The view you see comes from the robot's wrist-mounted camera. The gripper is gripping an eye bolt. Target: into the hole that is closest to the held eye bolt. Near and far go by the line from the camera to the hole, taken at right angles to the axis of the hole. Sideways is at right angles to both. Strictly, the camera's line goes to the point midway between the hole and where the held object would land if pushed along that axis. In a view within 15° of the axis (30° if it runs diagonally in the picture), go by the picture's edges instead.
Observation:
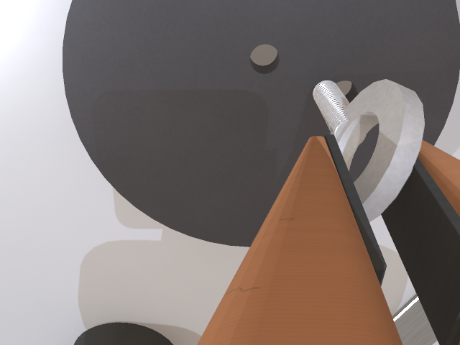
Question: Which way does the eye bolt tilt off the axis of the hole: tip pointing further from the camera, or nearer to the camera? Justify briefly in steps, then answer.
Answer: If it were straight, the eye bolt would be seen about 23° from end-on
It's seen about 22° from end-on
Its rear end leans 23 - 22 = 1° nearer to the camera, so its tip points further from the camera
Answer: further
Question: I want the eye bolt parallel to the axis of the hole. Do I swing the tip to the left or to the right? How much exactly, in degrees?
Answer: right, 2°
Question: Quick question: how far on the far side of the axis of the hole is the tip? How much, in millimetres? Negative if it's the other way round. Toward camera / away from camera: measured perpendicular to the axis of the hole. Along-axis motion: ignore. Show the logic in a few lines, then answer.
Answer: Tip at [325, 92], hole at [343, 94]
Gap along the axis ≈ 3.0 mm
Pushed straight in, it lands at [323, 87]
Its miss has a component of 15.7 px nearer to the camera
Scale that way ≈ 3.92 px/mm
Offset = 15.7 / 3.92 = 4.0 mm
Answer: -4.0
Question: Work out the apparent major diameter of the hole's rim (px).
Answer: 30 px
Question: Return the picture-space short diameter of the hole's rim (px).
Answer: 26 px
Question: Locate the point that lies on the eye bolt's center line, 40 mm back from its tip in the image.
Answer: [378, 181]
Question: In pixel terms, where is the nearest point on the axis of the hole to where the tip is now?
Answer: [346, 99]
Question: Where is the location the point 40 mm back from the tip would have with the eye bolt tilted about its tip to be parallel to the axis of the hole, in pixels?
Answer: [374, 190]
